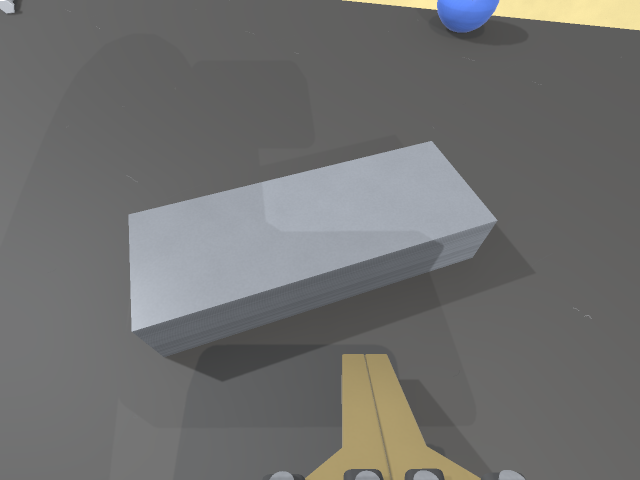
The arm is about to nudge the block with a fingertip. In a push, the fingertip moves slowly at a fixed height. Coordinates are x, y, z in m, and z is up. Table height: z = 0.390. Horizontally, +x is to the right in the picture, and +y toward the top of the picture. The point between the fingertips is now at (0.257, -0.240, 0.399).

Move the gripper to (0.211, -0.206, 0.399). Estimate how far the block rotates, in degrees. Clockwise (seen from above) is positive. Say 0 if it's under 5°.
20
